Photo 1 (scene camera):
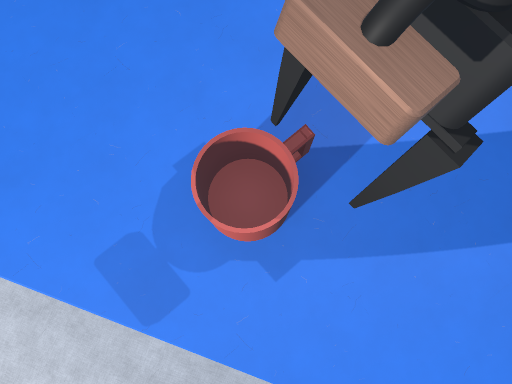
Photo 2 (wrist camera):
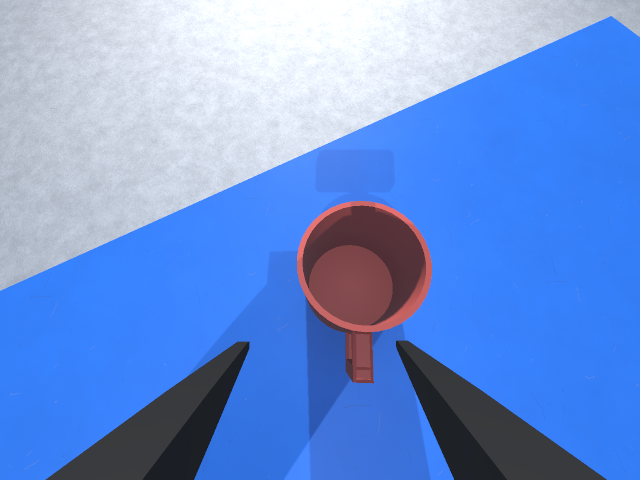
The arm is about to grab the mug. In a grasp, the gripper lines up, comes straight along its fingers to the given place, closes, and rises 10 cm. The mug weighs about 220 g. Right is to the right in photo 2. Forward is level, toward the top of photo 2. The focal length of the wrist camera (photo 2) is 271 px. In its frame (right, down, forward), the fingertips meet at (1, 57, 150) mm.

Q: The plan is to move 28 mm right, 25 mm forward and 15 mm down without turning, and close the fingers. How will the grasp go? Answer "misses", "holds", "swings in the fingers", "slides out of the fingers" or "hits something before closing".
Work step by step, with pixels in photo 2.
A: Open fingertips: (302, 301) and (430, 300)
Their height above the table: 72 mm
Way in: clear.
The fingers overlap it by 17 mm from their tips.
Width at the pads: 69 mm
Once gripped, the pads press on it head-on.
Weight: about 220 g
Center of mass: (354, 285)
The pads can hold that.
Answer: holds
